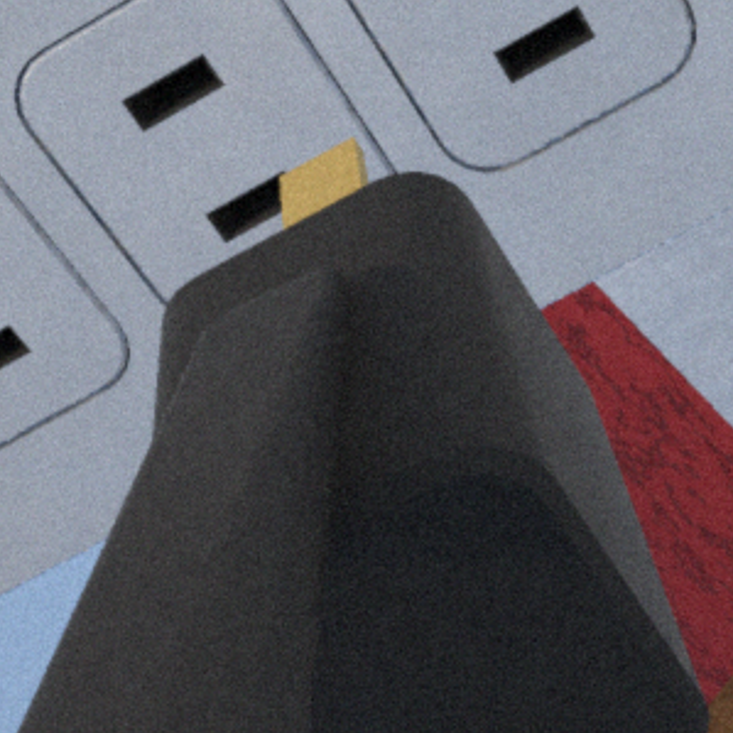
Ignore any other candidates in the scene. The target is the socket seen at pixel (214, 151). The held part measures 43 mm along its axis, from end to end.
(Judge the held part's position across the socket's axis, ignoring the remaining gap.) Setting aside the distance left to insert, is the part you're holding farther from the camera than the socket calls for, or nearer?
Nearer
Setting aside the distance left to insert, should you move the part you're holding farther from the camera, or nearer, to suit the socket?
Farther
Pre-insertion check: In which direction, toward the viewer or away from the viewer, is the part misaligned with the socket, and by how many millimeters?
Toward the viewer, 0.6 mm
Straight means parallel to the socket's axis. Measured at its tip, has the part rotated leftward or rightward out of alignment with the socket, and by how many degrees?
Leftward, 2°
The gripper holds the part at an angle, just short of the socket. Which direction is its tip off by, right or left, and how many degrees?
Left, 2 degrees
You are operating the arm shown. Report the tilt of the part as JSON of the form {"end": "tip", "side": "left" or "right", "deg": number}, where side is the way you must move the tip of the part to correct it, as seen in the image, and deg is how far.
{"end": "tip", "side": "right", "deg": 2}
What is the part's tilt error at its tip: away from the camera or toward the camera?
The tip is off by 4° toward the camera.
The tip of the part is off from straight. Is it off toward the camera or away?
toward
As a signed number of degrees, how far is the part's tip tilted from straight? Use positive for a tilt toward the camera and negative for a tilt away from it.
+4°
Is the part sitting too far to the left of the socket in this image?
No
